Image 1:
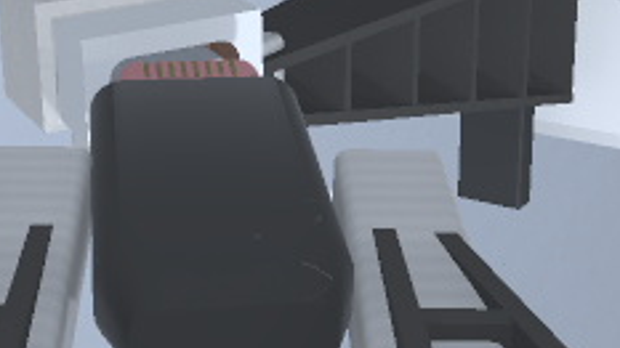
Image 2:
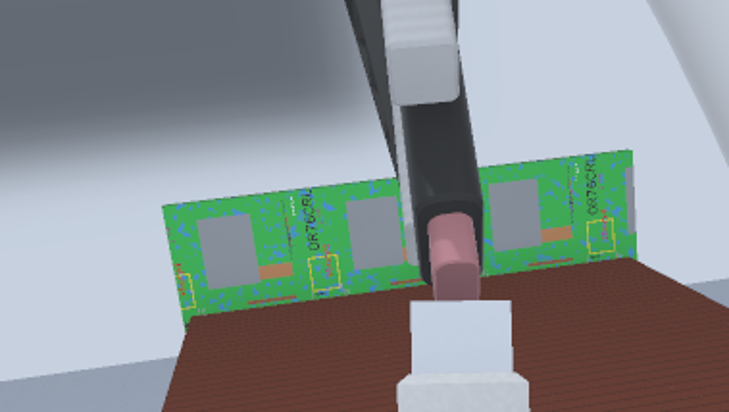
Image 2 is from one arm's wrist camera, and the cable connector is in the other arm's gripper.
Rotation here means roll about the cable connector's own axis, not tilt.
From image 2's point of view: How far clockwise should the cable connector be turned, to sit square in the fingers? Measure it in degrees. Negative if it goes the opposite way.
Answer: 0.1
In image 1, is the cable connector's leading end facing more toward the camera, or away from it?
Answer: Away
